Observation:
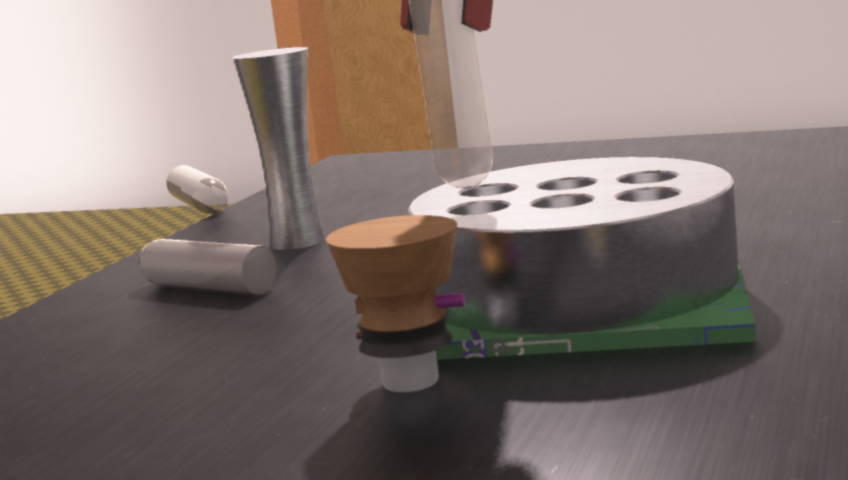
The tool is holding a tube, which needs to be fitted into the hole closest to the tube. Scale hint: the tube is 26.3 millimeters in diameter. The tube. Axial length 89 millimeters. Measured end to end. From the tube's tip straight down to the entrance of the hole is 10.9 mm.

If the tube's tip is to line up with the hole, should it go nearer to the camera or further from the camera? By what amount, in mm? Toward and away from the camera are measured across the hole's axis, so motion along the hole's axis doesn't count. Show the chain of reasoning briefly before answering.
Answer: Tip at (467, 187), hole at (478, 207)
Gap along the axis ≈ 10.9 mm
Pushed straight in, it lands at (470, 210)
Its miss has a component of 2.5 px nearer to the camera
Scale that way ≈ 0.47 px/mm
Offset = 2.5 / 0.47 = 5.3 mm
Answer: 5.3 mm further
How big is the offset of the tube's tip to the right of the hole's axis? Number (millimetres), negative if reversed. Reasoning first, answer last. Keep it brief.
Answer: Tip at (467, 187), hole at (478, 207)
Gap along the axis ≈ 10.9 mm
Pushed straight in, it lands at (470, 210)
Its miss has a component of 8.5 px to the left
Scale that way ≈ 2.2 px/mm
Offset = 8.5 / 2.2 = 3.9 mm
Answer: -3.9
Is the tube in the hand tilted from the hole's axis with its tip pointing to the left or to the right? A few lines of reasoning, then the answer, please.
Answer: Tip at (467, 187)
50 mm back along its center line: (450, 77)
If it were straight, that would be at (455, 76)
The difference has a component of 4.7 px to the left
At about 2.26 px/mm, that's 4.7 / 2.26 = 2.1 mm
Its tail end leans asin(2.1 / 50) = 2° that way, so its tip points to the right
Answer: right
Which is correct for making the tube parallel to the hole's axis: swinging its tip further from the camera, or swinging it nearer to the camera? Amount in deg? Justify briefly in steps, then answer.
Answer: If it were straight, the tube would be seen about 79° from end-on
It's seen about 80° from end-on
Its tail end leans 80 - 79 = 1° further from the camera, so its tip points nearer to the camera
Answer: 1° further
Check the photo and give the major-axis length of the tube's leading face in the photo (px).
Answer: 12
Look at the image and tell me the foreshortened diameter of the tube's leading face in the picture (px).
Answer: 2
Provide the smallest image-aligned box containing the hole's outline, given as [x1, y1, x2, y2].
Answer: [448, 200, 508, 214]
